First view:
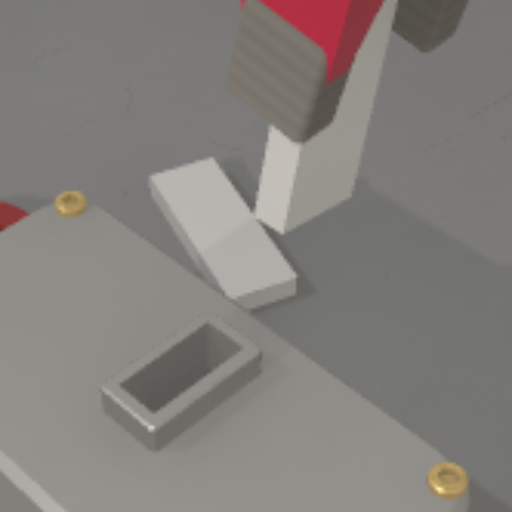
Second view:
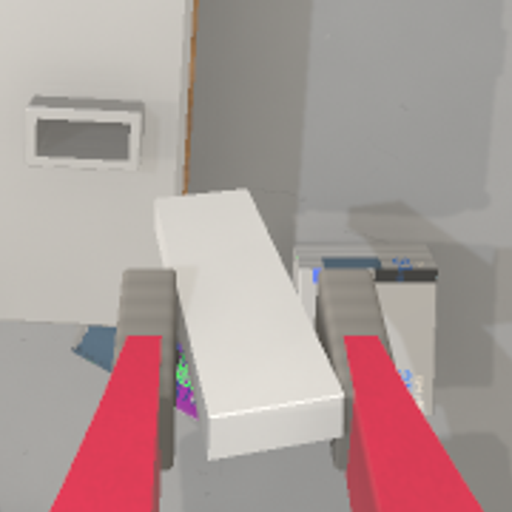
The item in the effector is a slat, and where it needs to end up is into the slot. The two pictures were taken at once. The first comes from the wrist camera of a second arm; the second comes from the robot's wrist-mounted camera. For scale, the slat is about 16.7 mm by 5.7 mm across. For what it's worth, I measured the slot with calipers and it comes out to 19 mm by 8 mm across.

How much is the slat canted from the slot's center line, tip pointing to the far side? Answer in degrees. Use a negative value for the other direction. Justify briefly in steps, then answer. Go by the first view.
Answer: If it were straight, the slat would be seen about 49° from end-on
It's seen about 57° from end-on
Its rear end leans 57 - 49 = 8° to the far side, so its tip points to the near side
Answer: -8

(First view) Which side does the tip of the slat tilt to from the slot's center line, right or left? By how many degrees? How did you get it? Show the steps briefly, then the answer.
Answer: Tip at [303, 207]
10 mm back along its center line: [315, 151]
If it were straight, that would be at [305, 156]
The difference has a component of 9.5 px right
At about 6.83 px/mm, that's 9.5 / 6.83 = 1.4 mm
Its rear end leans asin(1.4 / 10) = 8° that way, so its tip points left
Answer: left, 8°

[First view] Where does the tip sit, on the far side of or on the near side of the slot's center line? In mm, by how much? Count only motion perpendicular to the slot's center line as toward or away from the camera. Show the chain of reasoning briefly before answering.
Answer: The first view: tip at [303, 207], slot at [181, 366]
The second view: tip at [201, 208], slot at [82, 140]
Let g be the gap along the axis, d the offset away from the first view's camera, and s the offset to the right in the first view
s ≈ 18.4 mm
In the first view it looks 23.4 mm out along the axis: 0.67 g + 0.75 d - 0.05 s = 23.4
In the second view it looks 4.9 mm out along the axis: 0.46 g - 0.77 d + 0.45 s = 4.9
Solving: g = 18.8 mm, d = 15.6 mm
Answer: far side, 15.6 mm
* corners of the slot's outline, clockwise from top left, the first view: [118, 384], [208, 321], [243, 348], [153, 413]
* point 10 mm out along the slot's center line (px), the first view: [180, 321]
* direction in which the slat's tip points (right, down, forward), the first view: [-0.11, 0.79, 0.61]
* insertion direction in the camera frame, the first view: [0.03, 0.71, 0.71]
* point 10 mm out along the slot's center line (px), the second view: [74, 164]
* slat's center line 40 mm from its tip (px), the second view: [263, 385]
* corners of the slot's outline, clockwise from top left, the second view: [36, 118], [130, 123], [128, 161], [35, 156]
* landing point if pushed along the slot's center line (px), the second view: [201, 155]
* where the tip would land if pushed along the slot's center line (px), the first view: [298, 295]
